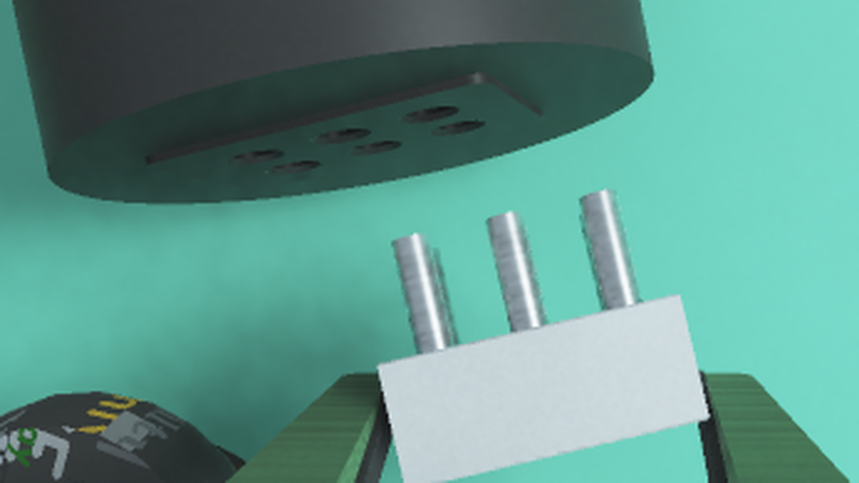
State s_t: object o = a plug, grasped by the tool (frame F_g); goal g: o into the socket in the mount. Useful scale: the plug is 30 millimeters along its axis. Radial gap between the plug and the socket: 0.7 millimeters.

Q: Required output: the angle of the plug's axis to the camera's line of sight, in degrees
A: 80 degrees
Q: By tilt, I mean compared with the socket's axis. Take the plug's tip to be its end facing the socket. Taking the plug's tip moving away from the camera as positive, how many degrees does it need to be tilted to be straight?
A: -4°
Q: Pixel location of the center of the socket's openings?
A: x=358, y=142
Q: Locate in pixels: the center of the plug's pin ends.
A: x=506, y=224
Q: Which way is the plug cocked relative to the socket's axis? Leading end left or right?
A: Left
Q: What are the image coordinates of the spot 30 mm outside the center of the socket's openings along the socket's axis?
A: x=403, y=365
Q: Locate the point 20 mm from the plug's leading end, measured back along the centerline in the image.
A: x=541, y=374
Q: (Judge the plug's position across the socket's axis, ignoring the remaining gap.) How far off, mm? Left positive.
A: -17 mm
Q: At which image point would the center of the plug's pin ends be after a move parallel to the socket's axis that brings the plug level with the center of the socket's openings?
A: x=483, y=112
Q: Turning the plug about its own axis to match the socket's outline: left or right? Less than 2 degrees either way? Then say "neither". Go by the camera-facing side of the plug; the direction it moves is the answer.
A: Left
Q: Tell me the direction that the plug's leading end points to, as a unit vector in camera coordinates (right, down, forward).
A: [-0.23, -0.97, 0.04]
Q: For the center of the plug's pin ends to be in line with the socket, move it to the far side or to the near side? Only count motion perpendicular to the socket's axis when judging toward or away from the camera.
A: Far side
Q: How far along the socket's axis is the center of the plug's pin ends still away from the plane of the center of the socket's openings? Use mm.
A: 15 mm
